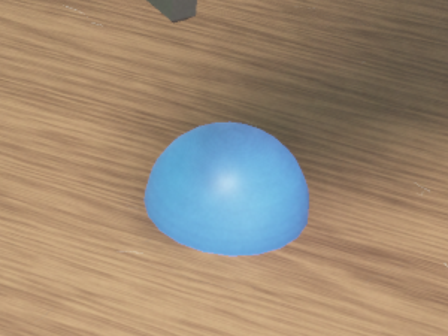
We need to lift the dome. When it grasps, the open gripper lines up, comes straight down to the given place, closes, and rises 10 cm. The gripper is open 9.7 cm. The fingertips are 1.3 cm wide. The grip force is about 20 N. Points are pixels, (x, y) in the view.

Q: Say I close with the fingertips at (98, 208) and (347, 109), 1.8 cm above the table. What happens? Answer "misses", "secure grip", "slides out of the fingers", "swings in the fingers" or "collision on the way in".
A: slides out of the fingers
